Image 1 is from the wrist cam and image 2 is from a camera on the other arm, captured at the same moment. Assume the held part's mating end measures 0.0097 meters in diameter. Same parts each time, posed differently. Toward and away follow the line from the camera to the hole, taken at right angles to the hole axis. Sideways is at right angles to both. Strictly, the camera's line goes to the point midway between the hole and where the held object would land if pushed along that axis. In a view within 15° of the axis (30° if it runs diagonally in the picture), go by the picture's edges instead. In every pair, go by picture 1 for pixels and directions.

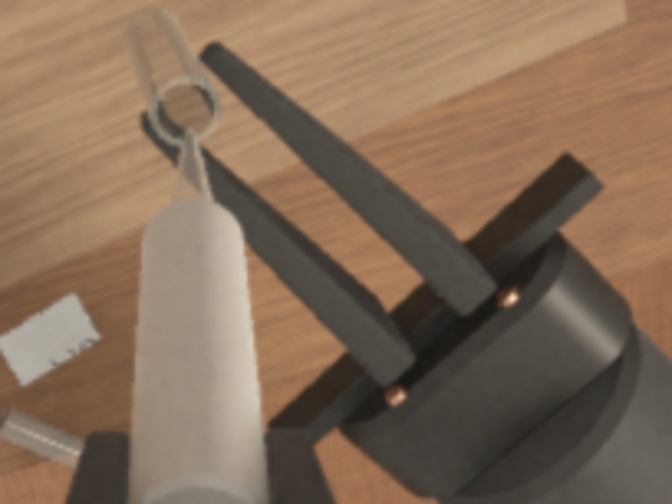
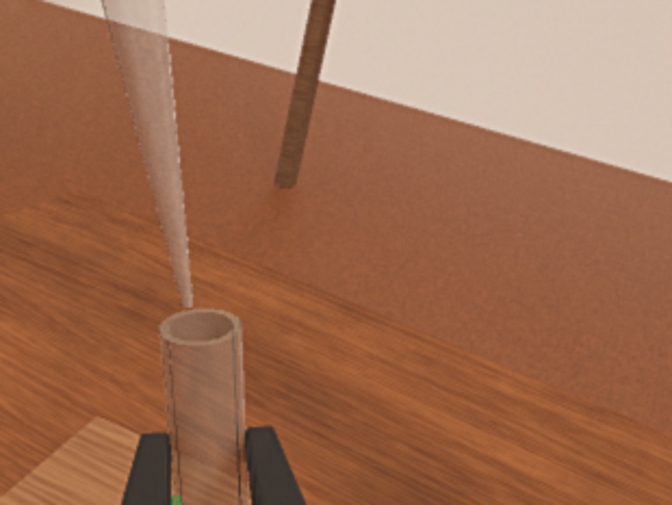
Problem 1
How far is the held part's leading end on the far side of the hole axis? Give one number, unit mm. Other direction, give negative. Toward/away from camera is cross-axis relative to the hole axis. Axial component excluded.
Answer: 2.6
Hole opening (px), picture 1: (185, 111)

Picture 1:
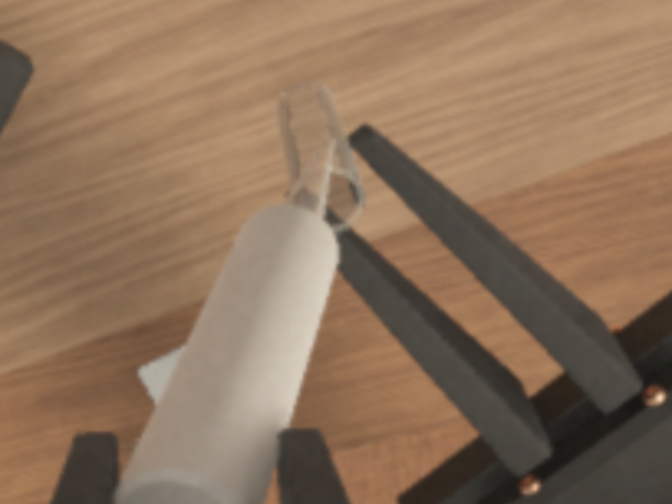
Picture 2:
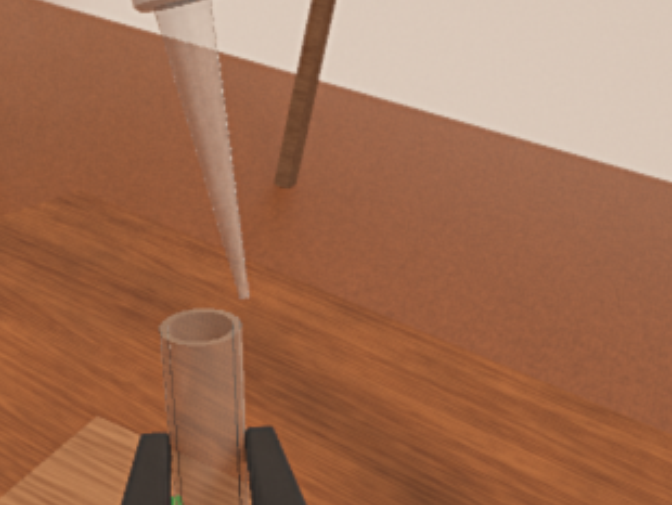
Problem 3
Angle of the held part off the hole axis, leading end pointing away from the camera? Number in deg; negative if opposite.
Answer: 4
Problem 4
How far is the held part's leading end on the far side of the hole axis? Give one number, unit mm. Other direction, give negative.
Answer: -12.2
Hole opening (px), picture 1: (329, 200)

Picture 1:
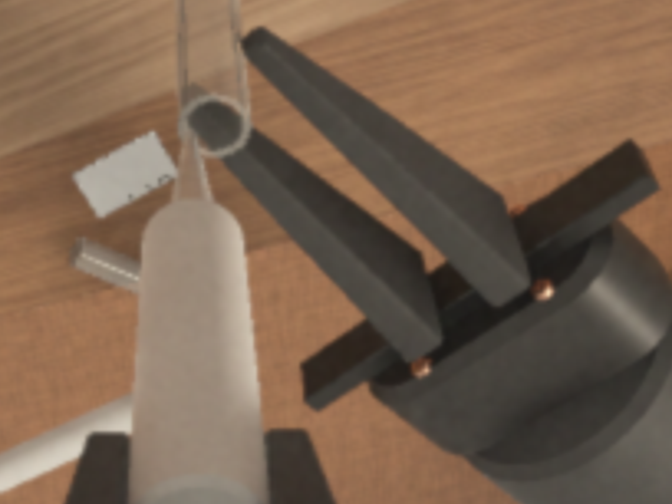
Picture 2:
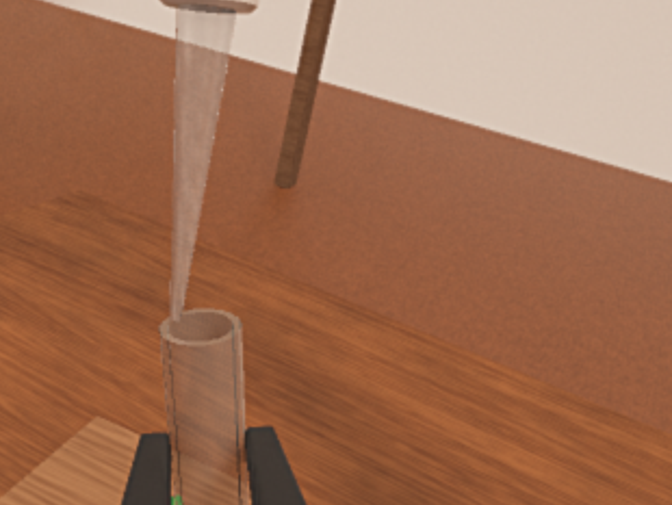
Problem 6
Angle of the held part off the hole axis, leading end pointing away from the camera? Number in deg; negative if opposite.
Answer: 14
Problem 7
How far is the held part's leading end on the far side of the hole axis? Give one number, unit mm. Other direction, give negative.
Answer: 1.1
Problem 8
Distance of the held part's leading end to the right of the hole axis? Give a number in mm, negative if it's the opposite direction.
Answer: -4.9
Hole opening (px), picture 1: (214, 126)

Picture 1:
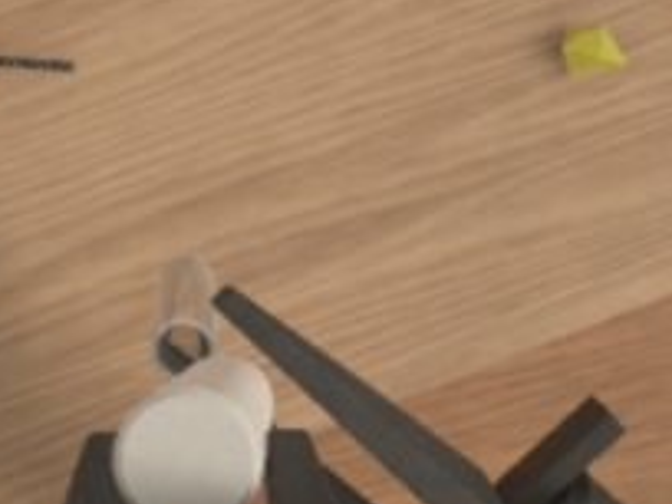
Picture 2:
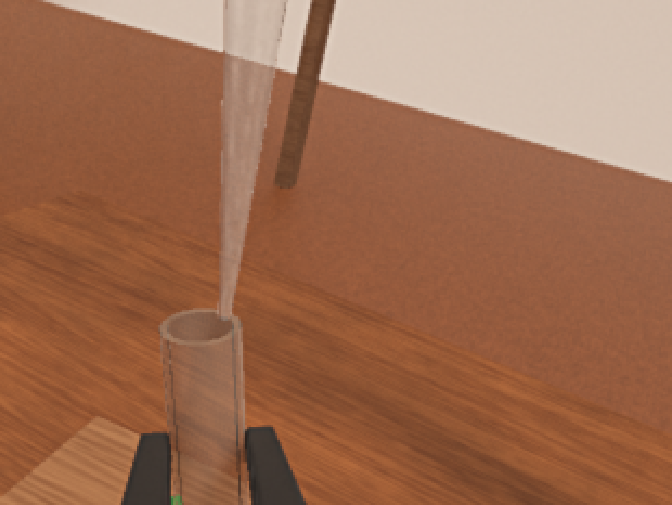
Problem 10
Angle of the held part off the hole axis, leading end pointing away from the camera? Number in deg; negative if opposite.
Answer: 16
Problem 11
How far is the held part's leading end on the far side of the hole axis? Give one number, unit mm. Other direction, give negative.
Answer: 5.1
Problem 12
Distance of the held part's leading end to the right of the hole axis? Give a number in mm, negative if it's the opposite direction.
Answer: 10.8
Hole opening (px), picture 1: (184, 350)
